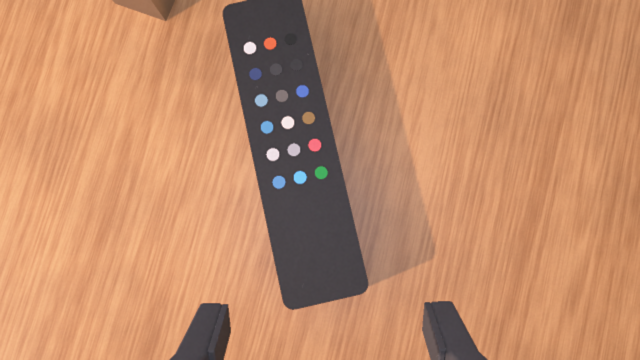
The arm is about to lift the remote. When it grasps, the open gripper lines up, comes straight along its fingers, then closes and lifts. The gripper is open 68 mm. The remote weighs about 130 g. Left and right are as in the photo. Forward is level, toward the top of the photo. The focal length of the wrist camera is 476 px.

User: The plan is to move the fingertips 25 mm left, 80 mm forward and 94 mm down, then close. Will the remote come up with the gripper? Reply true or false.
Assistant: true

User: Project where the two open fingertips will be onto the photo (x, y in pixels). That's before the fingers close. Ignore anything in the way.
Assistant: (222, 148) and (341, 147)

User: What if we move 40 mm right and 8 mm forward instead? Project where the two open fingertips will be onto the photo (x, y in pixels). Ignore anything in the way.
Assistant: (342, 295) and (535, 293)

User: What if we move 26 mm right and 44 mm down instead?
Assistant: (308, 302) and (461, 300)

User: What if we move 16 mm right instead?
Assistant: (274, 317) and (467, 315)

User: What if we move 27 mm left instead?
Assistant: (152, 317) and (345, 315)

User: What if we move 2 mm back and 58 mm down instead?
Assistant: (254, 303) and (398, 302)

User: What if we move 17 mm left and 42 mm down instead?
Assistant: (210, 302) and (364, 301)
